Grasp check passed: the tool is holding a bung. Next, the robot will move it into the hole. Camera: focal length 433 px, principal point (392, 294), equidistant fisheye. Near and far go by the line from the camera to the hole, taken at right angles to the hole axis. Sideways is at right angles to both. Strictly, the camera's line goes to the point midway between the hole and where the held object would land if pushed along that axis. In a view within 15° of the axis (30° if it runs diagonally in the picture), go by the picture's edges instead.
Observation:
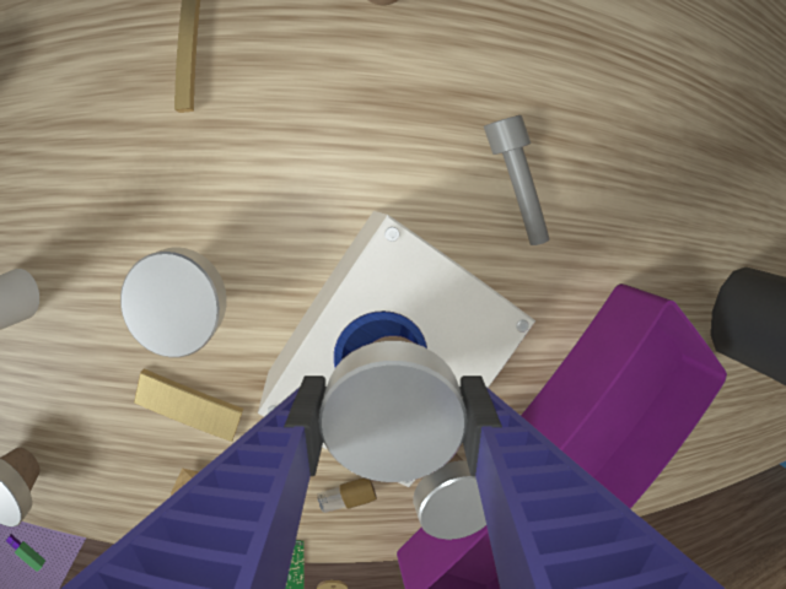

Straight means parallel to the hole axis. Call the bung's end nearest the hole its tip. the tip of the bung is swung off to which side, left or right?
right
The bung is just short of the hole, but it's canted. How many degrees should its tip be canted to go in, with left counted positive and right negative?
+10°
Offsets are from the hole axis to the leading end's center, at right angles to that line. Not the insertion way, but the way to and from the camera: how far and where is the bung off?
1.6 mm too far from the camera
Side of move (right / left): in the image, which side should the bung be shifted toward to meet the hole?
Left
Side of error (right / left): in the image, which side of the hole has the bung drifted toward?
Right
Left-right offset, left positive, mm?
-3.3 mm
